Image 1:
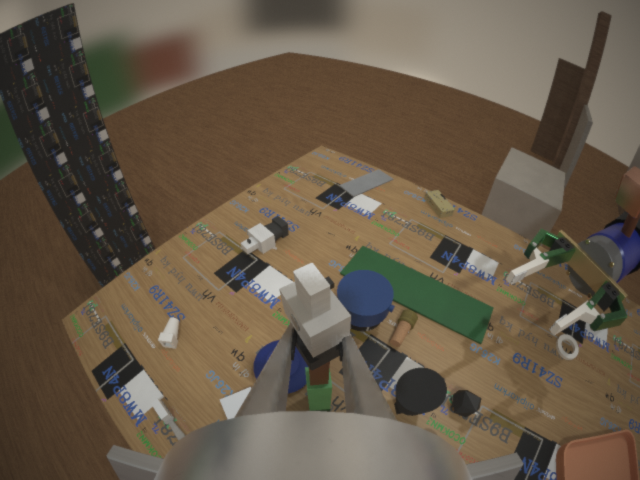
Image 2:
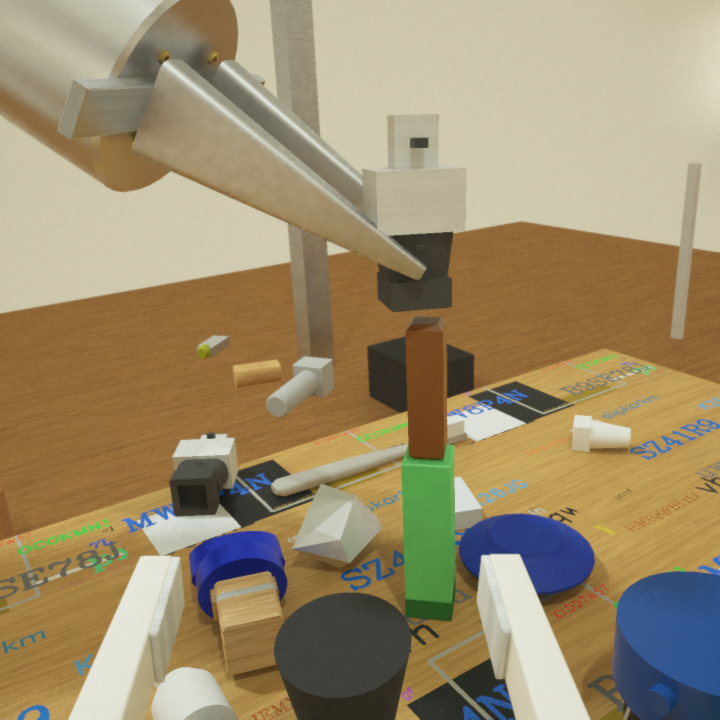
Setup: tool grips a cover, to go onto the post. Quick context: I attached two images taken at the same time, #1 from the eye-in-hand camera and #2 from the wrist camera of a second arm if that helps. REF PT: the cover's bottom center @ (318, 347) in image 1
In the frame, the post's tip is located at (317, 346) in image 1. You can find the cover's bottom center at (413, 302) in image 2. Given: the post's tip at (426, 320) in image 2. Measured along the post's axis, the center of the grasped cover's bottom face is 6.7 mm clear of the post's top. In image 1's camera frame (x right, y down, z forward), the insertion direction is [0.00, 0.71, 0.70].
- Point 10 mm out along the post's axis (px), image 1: (317, 338)
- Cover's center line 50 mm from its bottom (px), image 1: (313, 299)
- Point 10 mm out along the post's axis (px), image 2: (425, 294)
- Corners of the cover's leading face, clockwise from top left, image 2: (376, 298), (433, 294), (453, 307), (392, 312)
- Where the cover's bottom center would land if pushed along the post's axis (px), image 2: (414, 320)
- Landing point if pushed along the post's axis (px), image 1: (318, 352)

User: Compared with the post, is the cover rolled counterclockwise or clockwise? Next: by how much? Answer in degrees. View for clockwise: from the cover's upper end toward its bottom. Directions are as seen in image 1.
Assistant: Counterclockwise, 24.2°

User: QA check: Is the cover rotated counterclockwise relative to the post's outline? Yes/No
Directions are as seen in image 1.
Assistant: Yes

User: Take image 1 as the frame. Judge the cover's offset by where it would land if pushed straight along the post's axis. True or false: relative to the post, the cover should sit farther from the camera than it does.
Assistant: True

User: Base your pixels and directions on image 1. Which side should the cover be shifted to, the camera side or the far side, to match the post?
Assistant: The far side, 4.5 mm.

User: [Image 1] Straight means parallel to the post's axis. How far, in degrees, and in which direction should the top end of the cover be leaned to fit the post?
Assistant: 2.4° to the right

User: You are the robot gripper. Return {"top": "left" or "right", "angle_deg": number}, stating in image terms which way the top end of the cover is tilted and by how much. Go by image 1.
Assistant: {"top": "left", "angle_deg": 2.4}

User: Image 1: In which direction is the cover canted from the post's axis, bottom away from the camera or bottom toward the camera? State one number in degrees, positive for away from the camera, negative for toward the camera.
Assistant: -0.4

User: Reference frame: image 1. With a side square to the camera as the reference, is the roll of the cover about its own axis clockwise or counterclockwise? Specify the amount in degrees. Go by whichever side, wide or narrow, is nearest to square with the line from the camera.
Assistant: Counterclockwise, 24.7°

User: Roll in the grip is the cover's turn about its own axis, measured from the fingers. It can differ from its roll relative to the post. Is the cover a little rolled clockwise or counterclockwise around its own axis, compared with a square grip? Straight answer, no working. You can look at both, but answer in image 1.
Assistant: Counterclockwise
